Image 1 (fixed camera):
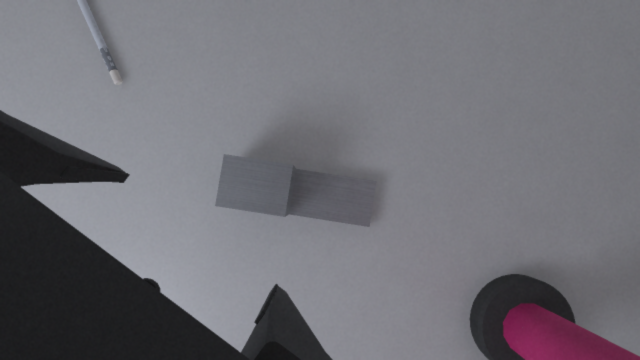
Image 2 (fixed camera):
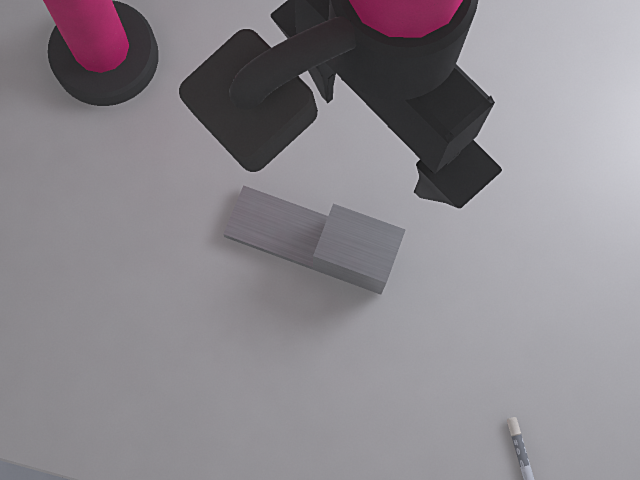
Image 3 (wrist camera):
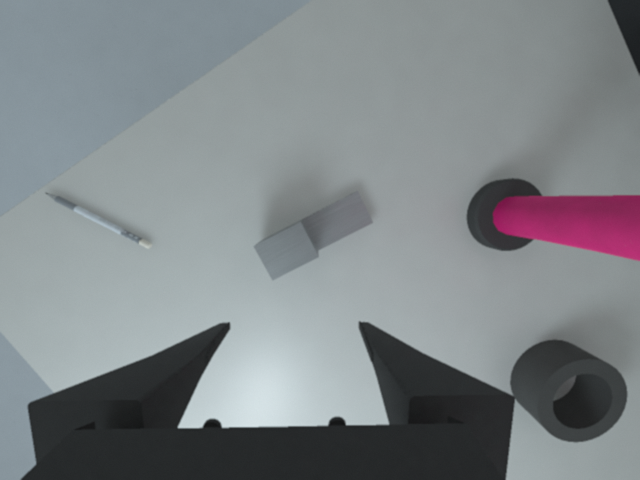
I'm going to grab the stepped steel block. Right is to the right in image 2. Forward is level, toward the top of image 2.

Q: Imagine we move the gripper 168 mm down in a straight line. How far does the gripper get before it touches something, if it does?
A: About 147 mm
